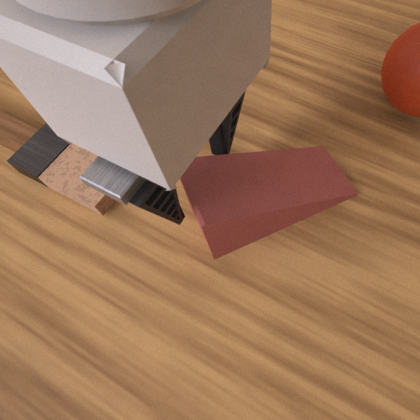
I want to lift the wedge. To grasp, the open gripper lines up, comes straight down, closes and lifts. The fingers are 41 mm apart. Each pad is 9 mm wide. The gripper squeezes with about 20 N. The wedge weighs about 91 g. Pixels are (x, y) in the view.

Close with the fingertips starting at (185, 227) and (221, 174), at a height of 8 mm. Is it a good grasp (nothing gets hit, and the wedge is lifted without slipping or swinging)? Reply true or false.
false
